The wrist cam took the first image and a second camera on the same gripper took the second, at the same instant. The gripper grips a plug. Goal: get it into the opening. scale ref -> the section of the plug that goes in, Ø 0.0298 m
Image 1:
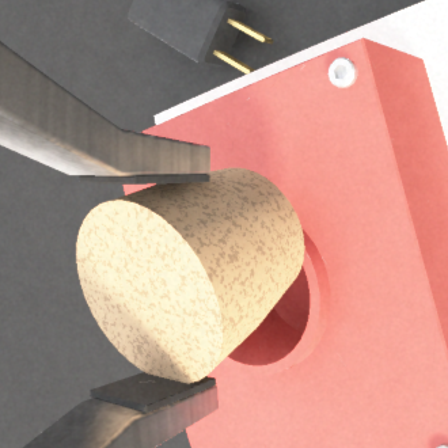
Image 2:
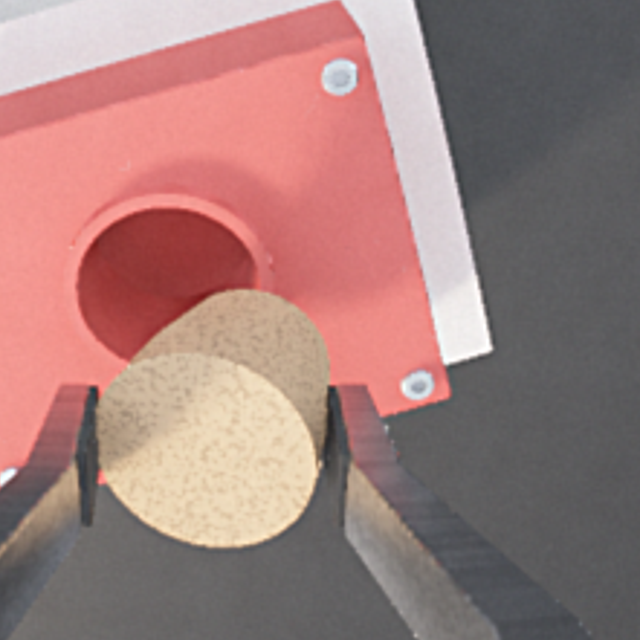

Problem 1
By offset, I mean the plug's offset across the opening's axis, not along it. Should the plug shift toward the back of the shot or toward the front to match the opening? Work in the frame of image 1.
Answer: Toward the back
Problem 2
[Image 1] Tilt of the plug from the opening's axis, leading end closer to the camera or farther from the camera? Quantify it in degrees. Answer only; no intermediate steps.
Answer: Closer, 6°
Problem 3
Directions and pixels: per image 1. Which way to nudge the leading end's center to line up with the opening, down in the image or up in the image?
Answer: Down
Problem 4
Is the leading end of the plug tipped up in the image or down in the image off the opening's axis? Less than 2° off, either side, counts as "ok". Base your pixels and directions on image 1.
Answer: Up
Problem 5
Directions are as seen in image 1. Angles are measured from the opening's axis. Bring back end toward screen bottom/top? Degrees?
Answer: Toward screen top, 15°
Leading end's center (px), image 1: (247, 232)
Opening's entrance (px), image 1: (245, 293)
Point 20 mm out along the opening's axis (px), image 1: (182, 309)
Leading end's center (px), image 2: (252, 360)
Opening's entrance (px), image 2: (168, 292)
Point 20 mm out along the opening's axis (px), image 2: (162, 352)
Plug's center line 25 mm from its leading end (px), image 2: (208, 441)
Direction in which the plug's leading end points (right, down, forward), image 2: [0.28, -0.22, 0.94]
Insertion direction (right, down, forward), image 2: [0.00, -0.26, 0.97]
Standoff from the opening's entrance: 9.6 mm
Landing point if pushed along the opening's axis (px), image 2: (250, 332)
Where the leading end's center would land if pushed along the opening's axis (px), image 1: (275, 228)
